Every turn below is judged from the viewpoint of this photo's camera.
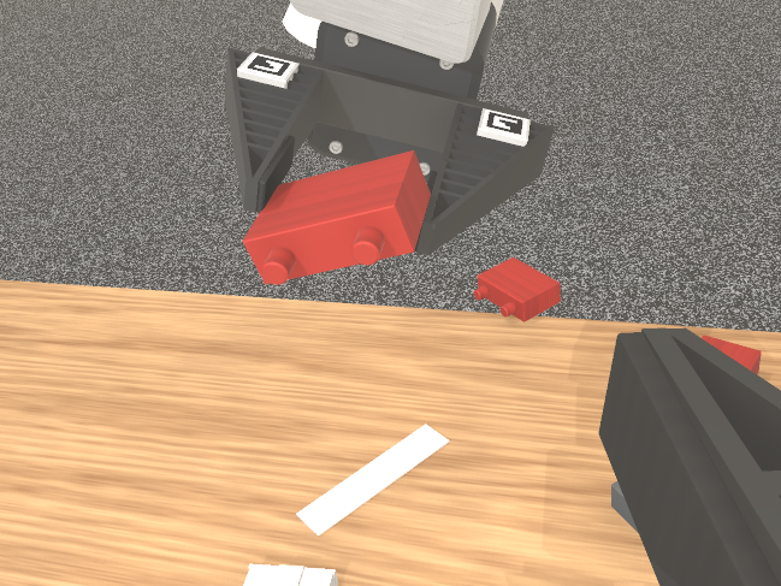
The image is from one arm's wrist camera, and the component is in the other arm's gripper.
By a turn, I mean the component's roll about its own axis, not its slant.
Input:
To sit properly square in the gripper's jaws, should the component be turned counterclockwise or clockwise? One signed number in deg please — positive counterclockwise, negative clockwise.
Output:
-30
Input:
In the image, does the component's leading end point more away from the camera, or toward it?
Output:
Toward
